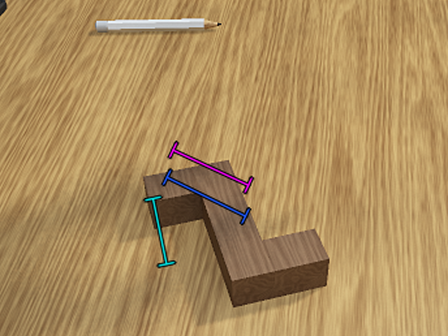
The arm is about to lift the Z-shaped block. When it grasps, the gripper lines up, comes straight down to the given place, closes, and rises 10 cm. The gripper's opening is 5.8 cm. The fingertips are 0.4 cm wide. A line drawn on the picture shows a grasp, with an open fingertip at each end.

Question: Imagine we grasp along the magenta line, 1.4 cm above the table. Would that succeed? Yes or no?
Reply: No
